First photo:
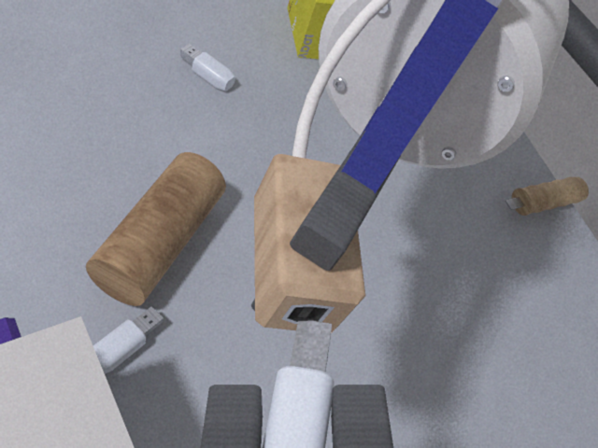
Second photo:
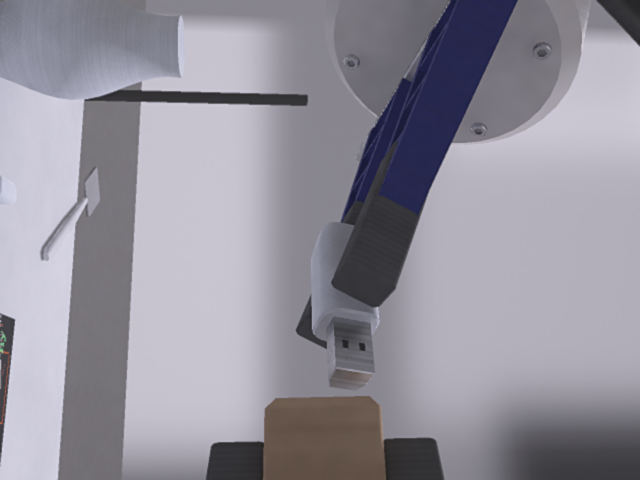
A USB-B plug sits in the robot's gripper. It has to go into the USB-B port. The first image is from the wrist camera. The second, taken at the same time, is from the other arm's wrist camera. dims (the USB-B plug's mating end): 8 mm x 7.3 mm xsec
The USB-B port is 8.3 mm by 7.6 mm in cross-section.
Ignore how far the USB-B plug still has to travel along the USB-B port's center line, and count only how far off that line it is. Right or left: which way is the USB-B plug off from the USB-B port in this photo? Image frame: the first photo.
It's off to the right.
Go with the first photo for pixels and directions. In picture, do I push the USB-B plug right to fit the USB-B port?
No
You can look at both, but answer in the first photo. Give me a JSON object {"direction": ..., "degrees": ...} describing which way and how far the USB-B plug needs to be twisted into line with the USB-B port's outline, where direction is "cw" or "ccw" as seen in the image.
{"direction": "cw", "degrees": 19}
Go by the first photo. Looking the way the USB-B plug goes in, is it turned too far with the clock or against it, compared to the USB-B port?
Against it
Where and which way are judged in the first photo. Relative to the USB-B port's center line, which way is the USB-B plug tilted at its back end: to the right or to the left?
Left
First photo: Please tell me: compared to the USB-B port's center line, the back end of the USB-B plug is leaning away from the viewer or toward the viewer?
Toward
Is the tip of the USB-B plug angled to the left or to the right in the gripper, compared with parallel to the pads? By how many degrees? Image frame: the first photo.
Right, 10 degrees
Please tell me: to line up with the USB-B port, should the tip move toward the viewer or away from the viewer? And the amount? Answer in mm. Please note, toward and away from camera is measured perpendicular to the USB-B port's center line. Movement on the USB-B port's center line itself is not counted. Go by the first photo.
Away, 4.3 mm
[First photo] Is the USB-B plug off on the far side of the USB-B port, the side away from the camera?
No
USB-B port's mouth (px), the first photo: (306, 314)
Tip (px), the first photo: (314, 329)
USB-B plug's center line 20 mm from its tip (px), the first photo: (299, 418)
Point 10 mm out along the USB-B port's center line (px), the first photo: (308, 355)
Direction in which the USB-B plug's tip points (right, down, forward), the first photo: [0.17, -0.78, 0.61]
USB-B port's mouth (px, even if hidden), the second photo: (325, 410)
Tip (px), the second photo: (348, 380)
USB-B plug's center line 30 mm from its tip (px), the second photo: (341, 261)
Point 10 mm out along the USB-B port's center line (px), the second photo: (324, 359)
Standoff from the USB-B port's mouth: 5.8 mm
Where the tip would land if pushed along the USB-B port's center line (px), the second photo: (350, 410)
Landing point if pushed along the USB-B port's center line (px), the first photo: (313, 305)
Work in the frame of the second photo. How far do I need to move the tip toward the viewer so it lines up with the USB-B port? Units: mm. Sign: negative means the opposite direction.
0.2
